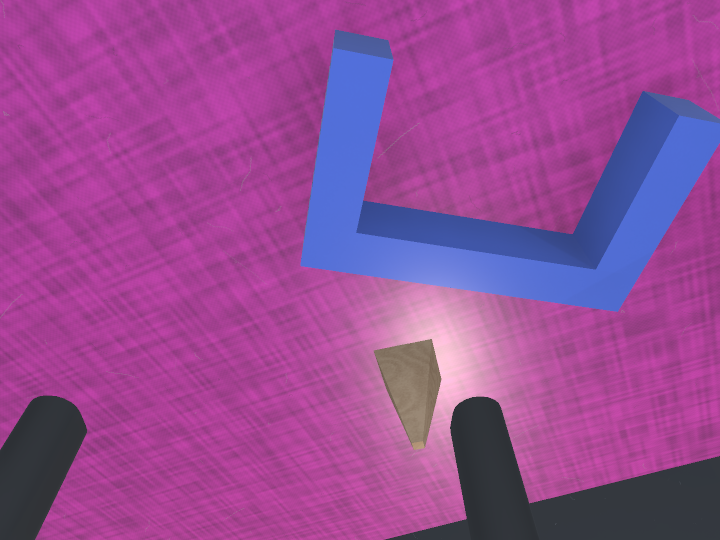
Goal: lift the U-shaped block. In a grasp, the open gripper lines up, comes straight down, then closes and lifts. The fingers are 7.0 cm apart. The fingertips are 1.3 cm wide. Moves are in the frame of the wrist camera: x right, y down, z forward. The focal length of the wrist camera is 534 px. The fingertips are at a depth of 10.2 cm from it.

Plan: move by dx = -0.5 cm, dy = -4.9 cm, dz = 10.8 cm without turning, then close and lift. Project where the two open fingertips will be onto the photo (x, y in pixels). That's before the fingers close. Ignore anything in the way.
[214, 217] and [393, 219]

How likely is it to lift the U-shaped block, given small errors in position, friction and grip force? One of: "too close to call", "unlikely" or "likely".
too close to call

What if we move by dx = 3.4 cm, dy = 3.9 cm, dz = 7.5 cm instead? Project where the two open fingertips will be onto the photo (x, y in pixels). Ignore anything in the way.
[303, 474] and [513, 473]

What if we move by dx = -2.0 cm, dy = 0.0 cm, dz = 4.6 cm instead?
[96, 372] and [350, 373]

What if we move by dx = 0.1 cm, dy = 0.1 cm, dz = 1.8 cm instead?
[130, 400] and [443, 400]
